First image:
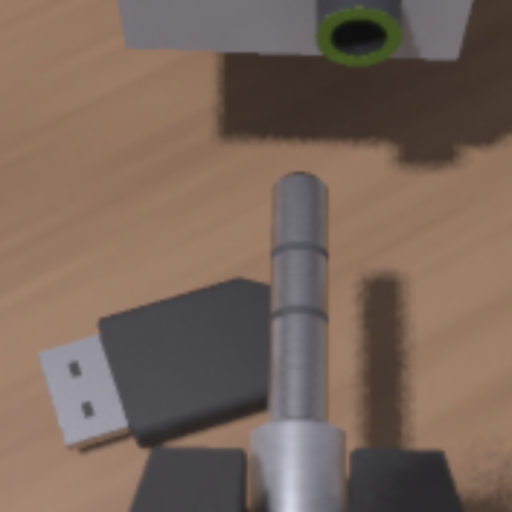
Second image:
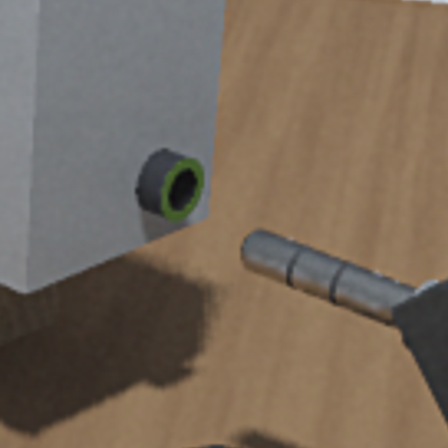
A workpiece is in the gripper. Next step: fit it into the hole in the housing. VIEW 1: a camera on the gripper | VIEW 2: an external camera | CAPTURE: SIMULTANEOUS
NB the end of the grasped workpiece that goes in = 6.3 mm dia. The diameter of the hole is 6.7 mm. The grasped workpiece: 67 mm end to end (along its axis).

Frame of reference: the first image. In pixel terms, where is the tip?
(300,182)
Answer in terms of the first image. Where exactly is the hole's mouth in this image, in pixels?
(358,37)
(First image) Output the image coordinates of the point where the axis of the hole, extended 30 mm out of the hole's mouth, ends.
(360,274)
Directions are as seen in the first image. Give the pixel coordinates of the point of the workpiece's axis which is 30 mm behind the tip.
(298,435)
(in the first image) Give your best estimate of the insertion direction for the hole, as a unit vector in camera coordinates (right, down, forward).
[0.00, -0.97, 0.26]
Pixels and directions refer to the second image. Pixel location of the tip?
(250,247)
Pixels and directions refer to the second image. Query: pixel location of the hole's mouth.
(182,189)
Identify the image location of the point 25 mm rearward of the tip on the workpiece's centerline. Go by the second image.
(392,303)
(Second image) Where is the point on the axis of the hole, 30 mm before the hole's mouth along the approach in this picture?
(344,251)
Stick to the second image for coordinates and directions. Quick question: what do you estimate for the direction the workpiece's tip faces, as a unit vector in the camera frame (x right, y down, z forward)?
[-0.78, -0.29, 0.55]
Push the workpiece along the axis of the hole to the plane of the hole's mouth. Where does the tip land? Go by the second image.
(153,209)
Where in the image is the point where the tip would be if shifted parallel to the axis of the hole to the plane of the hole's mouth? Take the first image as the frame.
(301,43)
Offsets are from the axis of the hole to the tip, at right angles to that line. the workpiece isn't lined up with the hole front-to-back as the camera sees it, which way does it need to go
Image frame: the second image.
back, away from the camera
